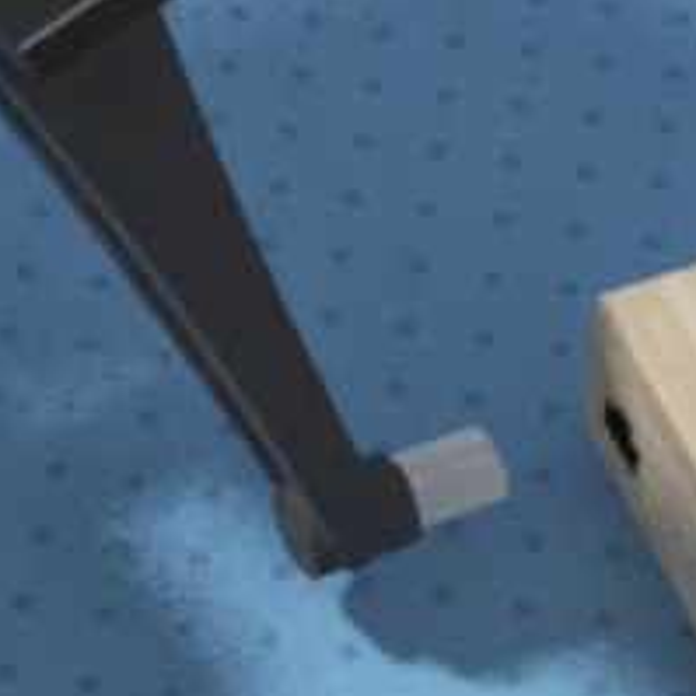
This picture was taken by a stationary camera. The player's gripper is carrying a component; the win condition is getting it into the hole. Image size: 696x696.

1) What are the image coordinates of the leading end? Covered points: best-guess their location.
[490, 463]
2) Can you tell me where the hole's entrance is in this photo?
[621, 437]
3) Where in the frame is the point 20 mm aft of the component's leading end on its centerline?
[369, 507]
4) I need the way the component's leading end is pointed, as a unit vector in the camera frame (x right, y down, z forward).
[0.91, -0.31, 0.29]
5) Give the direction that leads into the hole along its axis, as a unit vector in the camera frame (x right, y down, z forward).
[0.92, -0.28, 0.26]
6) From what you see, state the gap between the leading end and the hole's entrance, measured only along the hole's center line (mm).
22.2
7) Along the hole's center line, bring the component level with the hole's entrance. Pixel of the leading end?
[623, 421]
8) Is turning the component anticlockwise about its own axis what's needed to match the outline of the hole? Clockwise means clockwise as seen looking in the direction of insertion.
no
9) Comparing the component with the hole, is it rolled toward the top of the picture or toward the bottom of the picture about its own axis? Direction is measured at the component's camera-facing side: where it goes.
up
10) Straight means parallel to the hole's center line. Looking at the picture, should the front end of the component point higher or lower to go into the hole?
lower
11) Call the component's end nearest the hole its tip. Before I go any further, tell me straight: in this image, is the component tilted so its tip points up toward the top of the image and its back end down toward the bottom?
Yes
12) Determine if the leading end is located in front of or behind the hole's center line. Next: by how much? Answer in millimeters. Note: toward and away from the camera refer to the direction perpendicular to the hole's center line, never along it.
3.5 mm in front
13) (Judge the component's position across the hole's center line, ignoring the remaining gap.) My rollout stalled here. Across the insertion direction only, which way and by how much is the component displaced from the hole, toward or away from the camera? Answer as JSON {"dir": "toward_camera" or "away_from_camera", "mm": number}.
{"dir": "toward_camera", "mm": 3.5}
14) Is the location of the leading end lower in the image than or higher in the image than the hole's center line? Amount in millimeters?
2.2 mm higher
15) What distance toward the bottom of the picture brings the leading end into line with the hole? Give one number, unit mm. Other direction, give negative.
2.2
